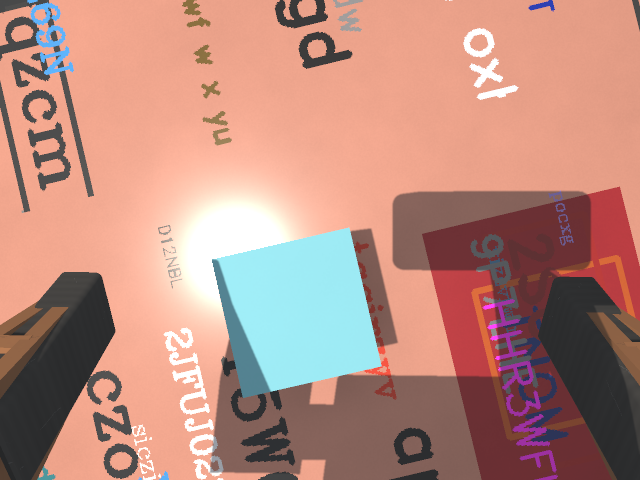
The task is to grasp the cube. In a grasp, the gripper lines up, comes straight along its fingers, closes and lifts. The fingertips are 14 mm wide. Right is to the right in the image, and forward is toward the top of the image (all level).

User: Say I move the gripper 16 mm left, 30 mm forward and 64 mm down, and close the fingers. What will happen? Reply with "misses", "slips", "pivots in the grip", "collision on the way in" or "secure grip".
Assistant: slips

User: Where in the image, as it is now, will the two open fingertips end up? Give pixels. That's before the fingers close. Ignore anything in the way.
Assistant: [142, 198] and [418, 200]

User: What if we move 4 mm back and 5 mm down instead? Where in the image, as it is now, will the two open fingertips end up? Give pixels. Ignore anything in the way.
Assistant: [119, 316] and [534, 321]

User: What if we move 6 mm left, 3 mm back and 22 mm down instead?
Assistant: [122, 304] and [485, 307]
